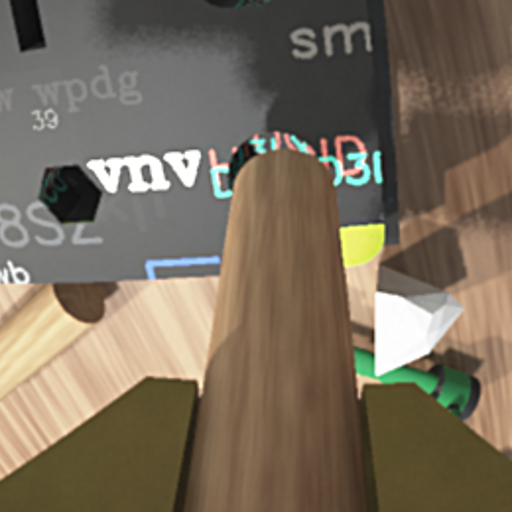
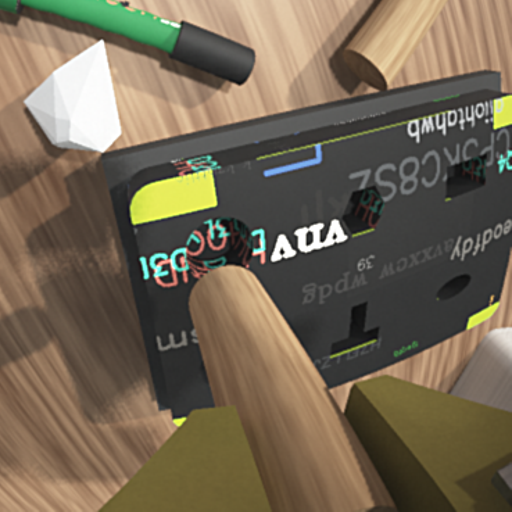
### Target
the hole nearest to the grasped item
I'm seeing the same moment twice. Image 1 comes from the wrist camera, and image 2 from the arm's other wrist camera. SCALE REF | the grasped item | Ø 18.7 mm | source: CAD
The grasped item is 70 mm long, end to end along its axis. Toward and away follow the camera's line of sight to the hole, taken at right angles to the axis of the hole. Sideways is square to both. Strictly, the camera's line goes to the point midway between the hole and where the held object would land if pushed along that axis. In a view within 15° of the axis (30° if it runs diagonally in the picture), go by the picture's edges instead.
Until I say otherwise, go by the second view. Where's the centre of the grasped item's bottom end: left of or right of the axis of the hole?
left

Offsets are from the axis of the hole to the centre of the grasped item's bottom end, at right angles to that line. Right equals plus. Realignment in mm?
4.6 mm

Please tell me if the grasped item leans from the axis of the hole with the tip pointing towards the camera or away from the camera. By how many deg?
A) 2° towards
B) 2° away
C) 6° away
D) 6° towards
C

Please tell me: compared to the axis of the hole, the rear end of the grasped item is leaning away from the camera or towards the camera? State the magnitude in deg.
towards, 6°

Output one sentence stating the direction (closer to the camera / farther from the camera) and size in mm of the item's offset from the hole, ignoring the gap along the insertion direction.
The item is 3.2 mm farther from the camera.

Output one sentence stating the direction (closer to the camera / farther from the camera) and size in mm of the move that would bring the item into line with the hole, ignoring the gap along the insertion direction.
Move it 3.2 mm closer to the camera.

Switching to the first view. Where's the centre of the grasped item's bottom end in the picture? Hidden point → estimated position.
[284, 194]

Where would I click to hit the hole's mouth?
[274, 177]

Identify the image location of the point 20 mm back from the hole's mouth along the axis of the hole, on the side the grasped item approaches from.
[268, 222]

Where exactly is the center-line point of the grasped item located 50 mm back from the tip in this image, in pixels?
[279, 417]

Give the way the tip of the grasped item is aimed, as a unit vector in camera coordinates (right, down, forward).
[0.05, -0.44, 0.89]

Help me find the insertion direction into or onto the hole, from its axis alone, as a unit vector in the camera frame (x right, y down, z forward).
[0.08, -0.35, 0.93]

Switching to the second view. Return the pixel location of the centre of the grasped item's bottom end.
[225, 300]

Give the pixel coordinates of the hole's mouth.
[220, 250]

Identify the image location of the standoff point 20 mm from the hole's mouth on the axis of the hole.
[240, 287]

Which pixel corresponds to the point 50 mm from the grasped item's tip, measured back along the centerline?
[288, 444]

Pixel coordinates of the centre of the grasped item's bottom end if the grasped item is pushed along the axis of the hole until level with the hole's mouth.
[210, 266]

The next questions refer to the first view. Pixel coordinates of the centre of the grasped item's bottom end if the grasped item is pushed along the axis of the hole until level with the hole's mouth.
[288, 157]

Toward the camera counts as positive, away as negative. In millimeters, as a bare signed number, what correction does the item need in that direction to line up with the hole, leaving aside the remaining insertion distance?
-5.0

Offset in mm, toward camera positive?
5.0 mm

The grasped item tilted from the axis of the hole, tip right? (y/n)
no

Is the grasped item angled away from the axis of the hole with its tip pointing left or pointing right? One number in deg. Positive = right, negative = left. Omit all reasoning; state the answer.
-2
